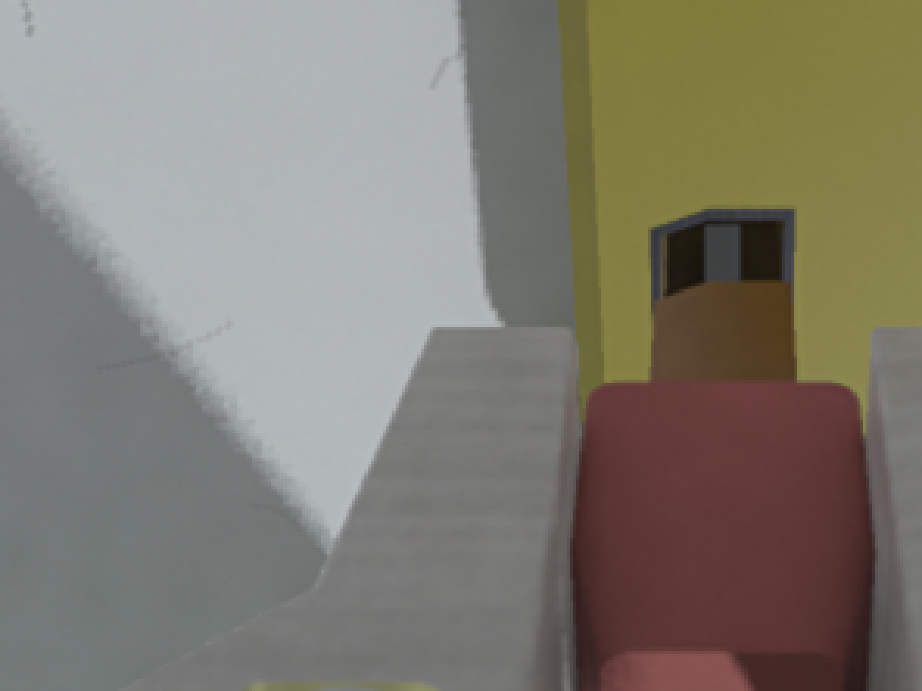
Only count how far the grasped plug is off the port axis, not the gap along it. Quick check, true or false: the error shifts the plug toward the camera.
True
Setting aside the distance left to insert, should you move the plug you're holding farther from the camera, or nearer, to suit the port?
Farther
